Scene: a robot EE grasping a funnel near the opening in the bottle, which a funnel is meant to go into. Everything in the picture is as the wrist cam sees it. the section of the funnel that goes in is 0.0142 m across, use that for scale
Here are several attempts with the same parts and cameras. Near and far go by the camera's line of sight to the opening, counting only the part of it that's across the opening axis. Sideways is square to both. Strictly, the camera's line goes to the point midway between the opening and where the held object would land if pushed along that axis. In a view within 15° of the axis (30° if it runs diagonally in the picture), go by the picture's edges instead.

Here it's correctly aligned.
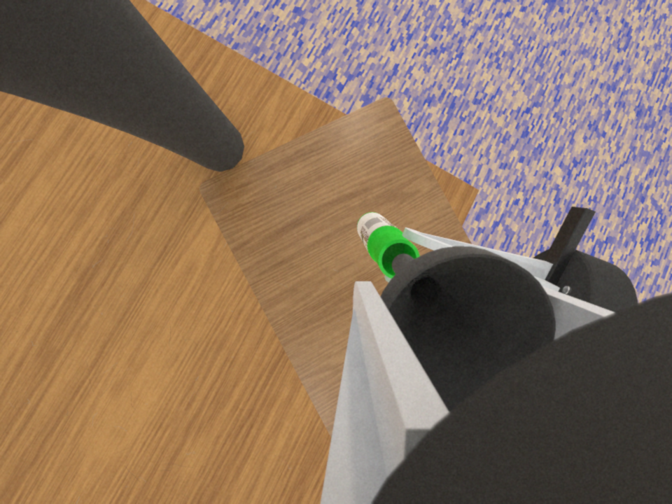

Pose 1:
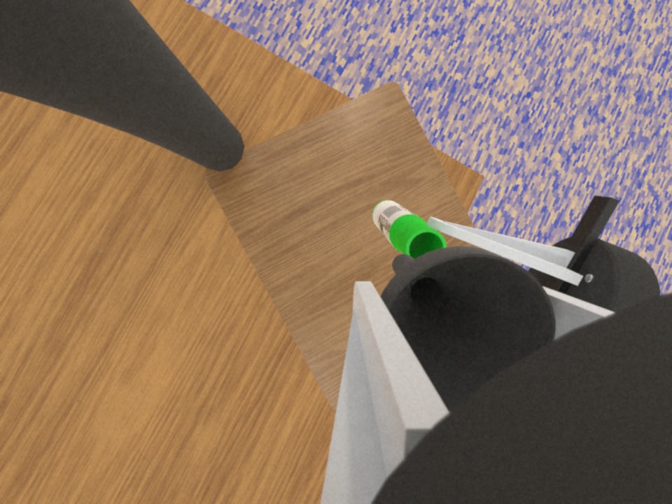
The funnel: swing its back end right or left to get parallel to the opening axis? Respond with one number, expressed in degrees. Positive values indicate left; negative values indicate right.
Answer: -1
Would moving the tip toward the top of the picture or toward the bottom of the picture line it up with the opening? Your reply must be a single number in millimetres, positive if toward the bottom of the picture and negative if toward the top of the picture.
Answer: -5
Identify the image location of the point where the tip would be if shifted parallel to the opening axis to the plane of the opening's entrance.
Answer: (397, 257)

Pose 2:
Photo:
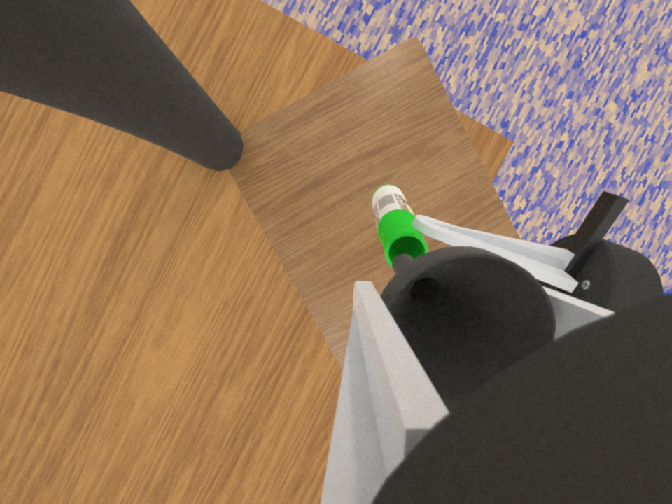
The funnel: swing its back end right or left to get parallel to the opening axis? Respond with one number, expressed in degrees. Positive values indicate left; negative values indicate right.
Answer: 8
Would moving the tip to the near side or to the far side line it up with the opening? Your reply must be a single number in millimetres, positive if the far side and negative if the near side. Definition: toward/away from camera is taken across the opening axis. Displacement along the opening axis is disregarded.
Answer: -3
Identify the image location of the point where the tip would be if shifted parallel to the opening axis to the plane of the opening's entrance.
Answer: (401, 259)

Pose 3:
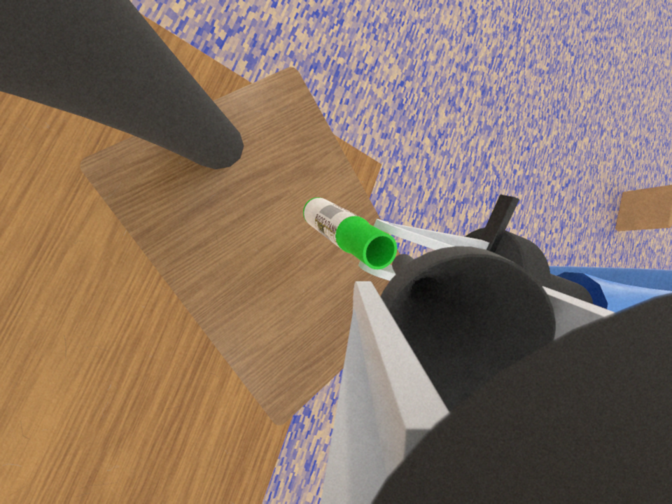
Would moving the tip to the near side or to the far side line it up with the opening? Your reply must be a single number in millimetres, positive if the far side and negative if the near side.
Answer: 2
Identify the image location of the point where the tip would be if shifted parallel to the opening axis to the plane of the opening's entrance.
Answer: (378, 249)

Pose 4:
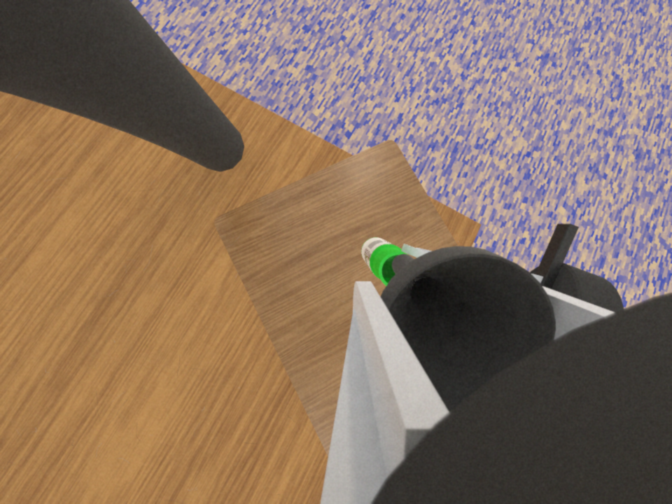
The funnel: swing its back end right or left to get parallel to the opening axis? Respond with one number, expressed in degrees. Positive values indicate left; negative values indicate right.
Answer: 1
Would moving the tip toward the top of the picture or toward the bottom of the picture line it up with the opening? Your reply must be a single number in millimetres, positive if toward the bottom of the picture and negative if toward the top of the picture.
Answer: 7
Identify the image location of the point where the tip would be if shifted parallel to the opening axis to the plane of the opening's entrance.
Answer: (394, 258)

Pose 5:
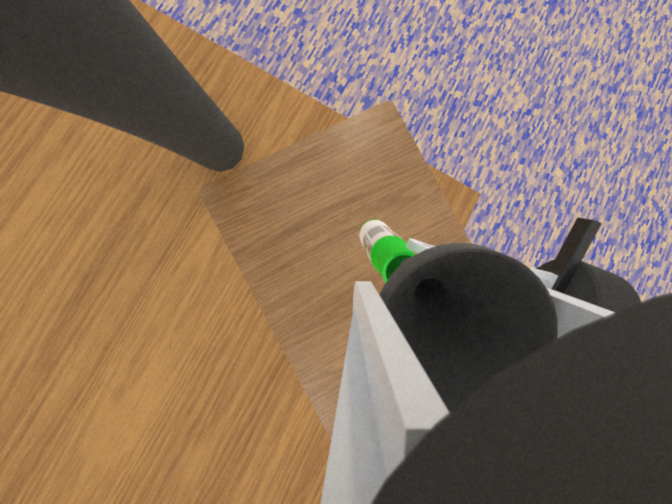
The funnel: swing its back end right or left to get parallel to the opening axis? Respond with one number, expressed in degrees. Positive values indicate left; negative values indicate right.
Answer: -3
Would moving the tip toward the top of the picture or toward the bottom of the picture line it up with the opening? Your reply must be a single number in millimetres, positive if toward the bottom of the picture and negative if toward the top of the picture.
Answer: 4
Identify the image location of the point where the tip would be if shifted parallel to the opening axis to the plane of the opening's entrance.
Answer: (407, 265)

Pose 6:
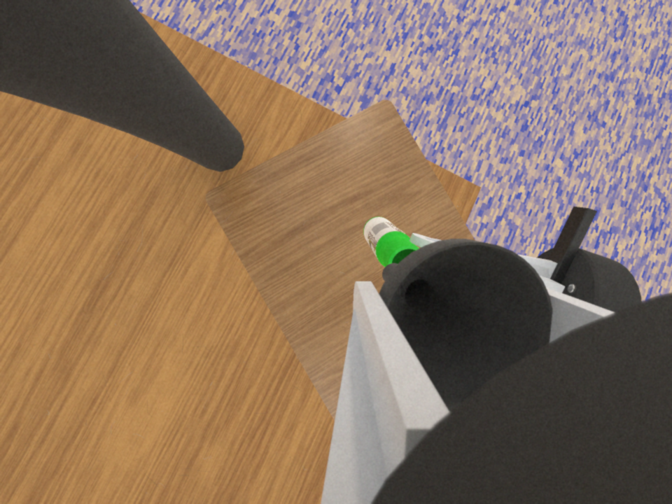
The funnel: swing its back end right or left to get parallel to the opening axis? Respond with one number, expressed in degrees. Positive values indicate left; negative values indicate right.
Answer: 4
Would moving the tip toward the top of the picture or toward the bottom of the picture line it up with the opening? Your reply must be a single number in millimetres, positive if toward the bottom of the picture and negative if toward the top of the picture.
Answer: 0
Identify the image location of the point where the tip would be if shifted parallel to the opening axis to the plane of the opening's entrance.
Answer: (387, 266)
